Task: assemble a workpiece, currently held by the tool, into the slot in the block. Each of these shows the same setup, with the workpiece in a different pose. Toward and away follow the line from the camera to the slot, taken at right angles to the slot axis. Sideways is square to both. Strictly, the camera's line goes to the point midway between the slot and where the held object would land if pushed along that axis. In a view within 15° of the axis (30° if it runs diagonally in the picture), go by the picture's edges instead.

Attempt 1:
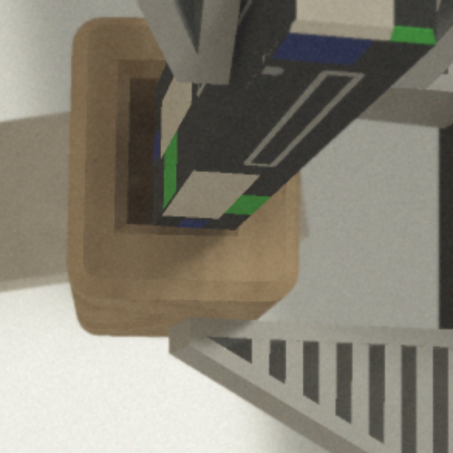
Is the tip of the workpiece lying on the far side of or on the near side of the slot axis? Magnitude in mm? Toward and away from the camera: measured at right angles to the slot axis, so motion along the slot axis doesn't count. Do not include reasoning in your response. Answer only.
Near side, 2 mm
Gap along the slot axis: 1 mm

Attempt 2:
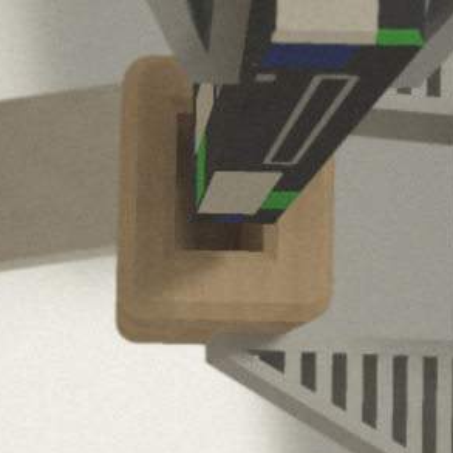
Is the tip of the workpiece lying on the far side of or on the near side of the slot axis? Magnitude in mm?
0 mm
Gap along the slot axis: 11 mm

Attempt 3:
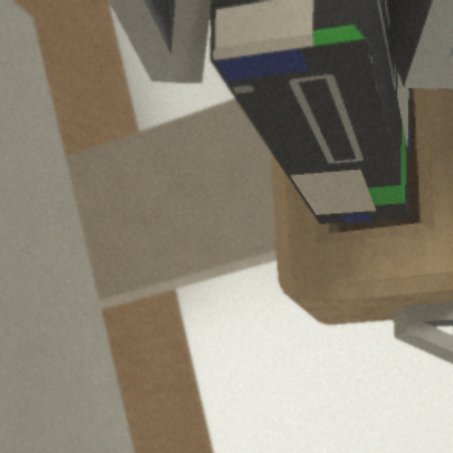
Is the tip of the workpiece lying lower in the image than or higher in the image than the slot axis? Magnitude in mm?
Lower, 4 mm
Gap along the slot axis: 16 mm

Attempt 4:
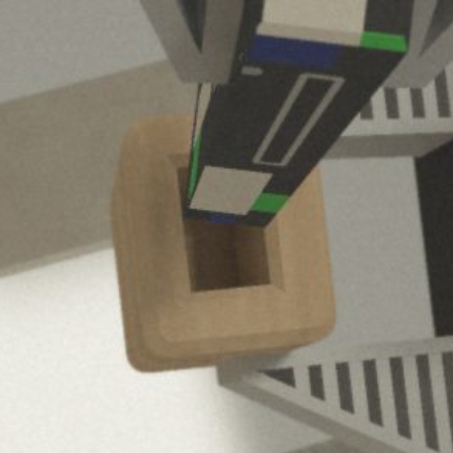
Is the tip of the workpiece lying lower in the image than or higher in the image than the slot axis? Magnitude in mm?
Higher, 4 mm
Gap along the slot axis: 23 mm

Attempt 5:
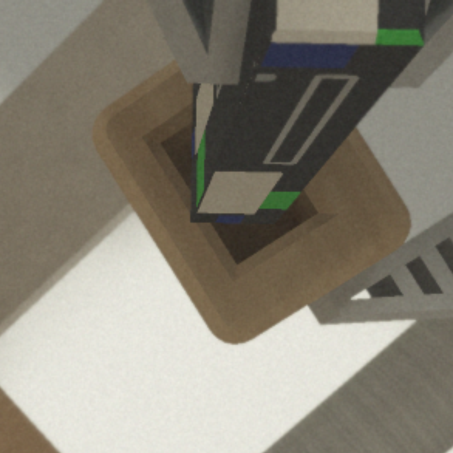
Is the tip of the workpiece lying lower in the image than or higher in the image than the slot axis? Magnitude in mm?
Higher, 2 mm
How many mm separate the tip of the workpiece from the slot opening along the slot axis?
Unclear from nearly end-on: about 0 to 11 mm. A side view would settle it.

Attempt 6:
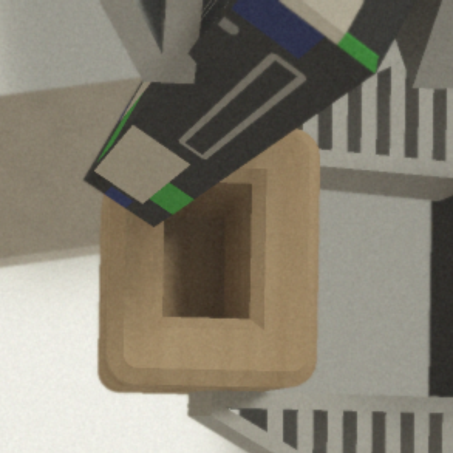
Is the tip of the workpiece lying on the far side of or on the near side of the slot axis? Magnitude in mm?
Far side, 5 mm
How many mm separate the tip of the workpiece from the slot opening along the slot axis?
Unclear from nearly end-on: about 6 to 21 mm. A side view would settle it.

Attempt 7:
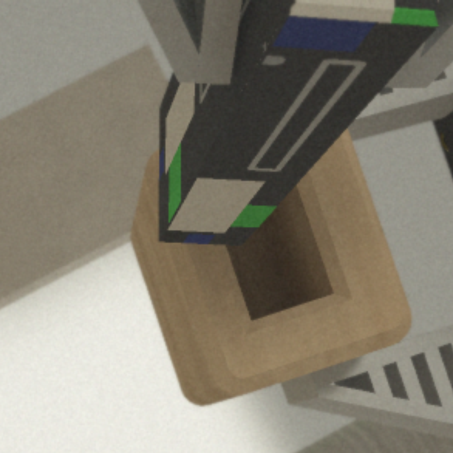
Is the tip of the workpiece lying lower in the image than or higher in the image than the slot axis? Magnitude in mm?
Higher, 5 mm
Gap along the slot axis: 13 mm

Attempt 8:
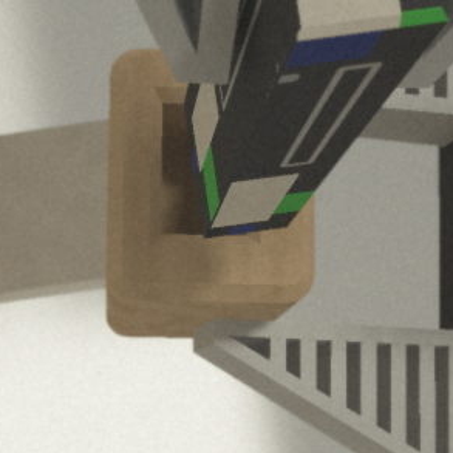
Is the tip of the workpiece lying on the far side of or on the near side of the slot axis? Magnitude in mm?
Near side, 4 mm
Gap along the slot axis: 15 mm
